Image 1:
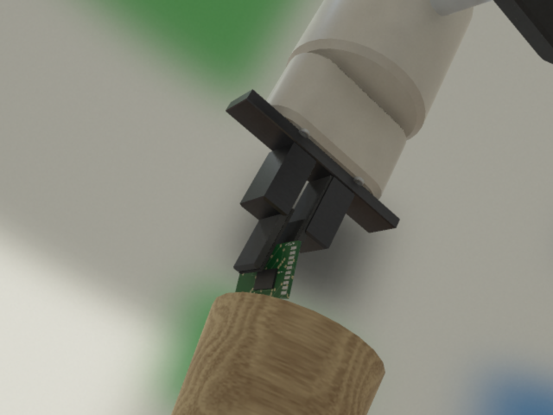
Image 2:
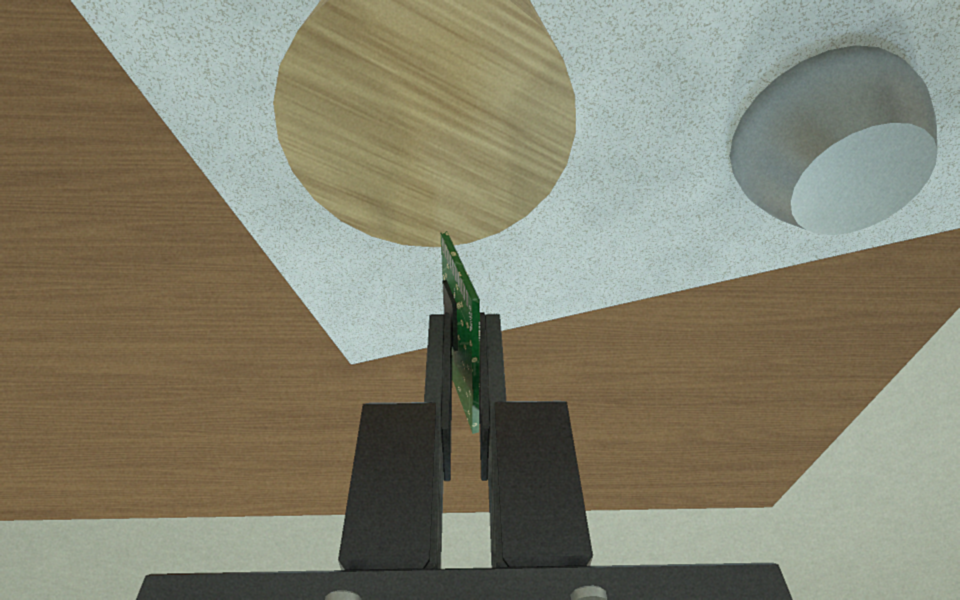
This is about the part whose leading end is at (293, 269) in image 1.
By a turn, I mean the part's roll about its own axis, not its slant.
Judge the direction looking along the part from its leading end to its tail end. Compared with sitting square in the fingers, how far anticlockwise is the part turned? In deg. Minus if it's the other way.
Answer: 16
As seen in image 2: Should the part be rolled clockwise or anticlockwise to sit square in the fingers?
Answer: Clockwise
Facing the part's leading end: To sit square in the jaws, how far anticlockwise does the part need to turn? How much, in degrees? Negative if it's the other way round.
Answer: -16
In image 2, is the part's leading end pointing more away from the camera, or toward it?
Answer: Toward
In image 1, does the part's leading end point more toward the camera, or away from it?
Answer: Toward
